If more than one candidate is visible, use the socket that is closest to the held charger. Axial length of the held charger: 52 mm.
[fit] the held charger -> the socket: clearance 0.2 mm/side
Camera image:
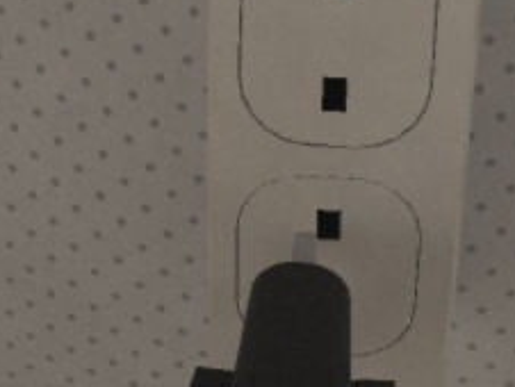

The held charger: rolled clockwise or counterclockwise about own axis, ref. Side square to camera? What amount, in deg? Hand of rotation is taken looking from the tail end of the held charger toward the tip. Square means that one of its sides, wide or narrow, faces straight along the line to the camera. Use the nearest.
Counterclockwise, 3°
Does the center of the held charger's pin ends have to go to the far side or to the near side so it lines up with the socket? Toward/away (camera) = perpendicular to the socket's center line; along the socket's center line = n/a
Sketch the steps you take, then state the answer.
Tip at [304, 292], socket at [326, 272]
Gap along the axis ≈ 4.6 mm
Pushed straight in, it lands at [305, 279]
Its miss has a component of 9.3 px to the far side
Scale that way ≈ 4.11 px/mm
Offset = 9.3 / 4.11 = 2.3 mm
Answer: Near side
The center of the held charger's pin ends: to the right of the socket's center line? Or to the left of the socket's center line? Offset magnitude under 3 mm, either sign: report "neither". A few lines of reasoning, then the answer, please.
Tip at [304, 292], socket at [326, 272]
Gap along the axis ≈ 4.6 mm
Pushed straight in, it lands at [305, 279]
Its miss has a component of 20.4 px left
Scale that way ≈ 5.24 px/mm
Offset = 20.4 / 5.24 = 3.9 mm
Answer: Left
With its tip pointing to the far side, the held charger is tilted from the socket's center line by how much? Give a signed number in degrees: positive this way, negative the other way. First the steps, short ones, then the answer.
If it were straight, the held charger would be seen about 34° from end-on
It's seen about 34° from end-on
Its tail end leans 34 - 34 = 0°
Answer: 0
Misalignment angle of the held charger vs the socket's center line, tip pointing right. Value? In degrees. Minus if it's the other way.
0
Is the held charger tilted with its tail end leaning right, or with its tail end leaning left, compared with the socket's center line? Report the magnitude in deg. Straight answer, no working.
0°
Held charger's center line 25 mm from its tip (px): [297, 369]
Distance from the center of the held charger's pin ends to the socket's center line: 4.5 mm
